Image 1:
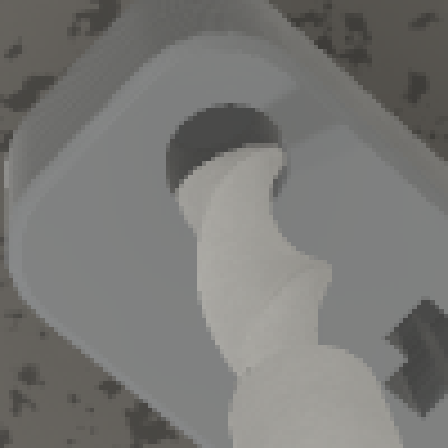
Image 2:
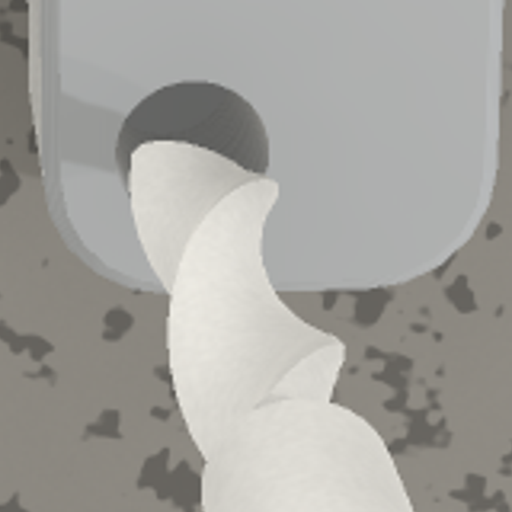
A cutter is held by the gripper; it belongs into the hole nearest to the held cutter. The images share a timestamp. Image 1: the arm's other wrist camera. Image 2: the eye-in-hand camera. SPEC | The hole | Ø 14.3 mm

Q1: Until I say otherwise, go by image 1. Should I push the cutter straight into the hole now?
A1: Yes. It's lined up and straight, so slide it straight in.
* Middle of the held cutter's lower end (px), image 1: [230, 176]
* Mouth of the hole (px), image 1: [227, 163]
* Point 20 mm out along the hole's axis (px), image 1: [248, 230]
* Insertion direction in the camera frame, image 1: [0.00, -0.24, 0.97]
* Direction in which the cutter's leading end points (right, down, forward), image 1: [0.00, -0.24, 0.97]
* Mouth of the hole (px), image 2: [192, 154]
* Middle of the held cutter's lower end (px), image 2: [197, 178]
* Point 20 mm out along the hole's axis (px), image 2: [220, 237]
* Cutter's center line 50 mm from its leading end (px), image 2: [282, 438]
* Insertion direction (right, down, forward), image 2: [0.00, -0.24, 0.97]
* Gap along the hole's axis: 5.1 mm
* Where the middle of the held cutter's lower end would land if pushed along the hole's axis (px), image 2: [191, 158]
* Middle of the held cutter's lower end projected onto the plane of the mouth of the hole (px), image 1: [225, 160]
